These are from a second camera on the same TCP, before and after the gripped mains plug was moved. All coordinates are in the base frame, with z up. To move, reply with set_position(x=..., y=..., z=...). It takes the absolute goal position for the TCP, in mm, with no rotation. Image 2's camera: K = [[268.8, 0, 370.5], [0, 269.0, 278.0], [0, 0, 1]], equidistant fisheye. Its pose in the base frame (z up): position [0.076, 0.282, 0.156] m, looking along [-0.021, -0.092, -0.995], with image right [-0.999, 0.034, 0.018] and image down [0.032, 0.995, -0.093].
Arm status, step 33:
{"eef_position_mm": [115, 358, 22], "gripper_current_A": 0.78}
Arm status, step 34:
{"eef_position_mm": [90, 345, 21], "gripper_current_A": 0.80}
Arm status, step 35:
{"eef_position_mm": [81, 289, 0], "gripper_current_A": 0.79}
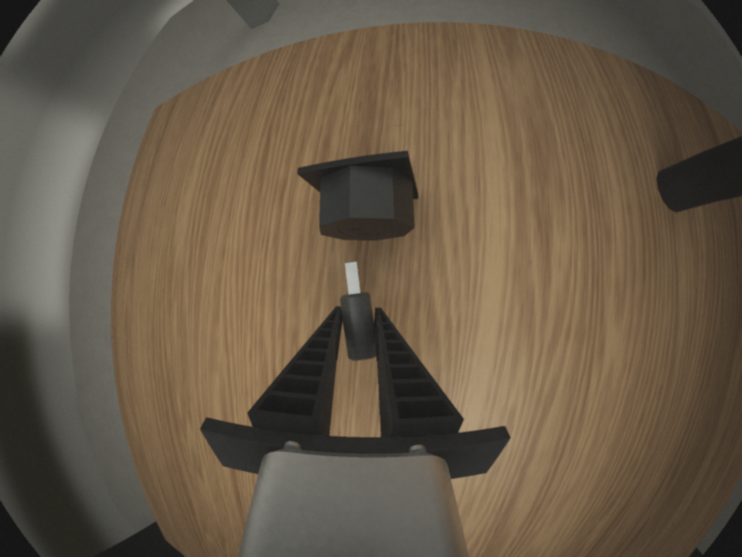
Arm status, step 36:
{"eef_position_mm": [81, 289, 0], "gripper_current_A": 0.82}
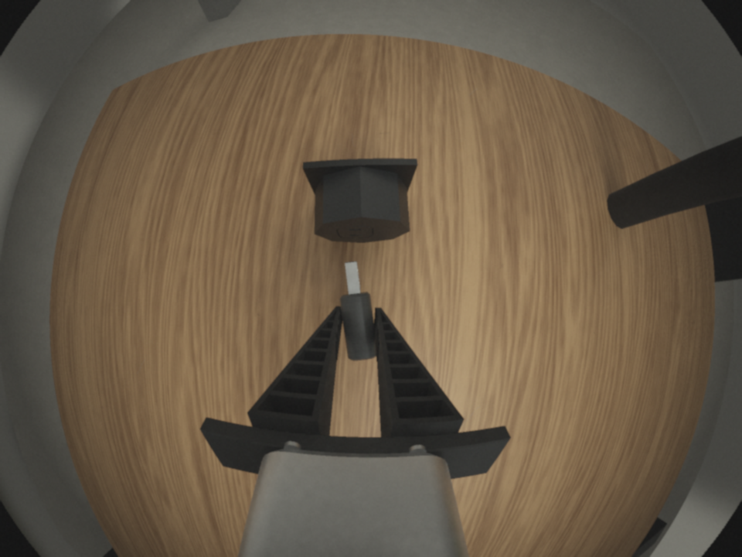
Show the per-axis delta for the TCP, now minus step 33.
[-34, -69, -22]

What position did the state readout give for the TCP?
[81, 289, 0]
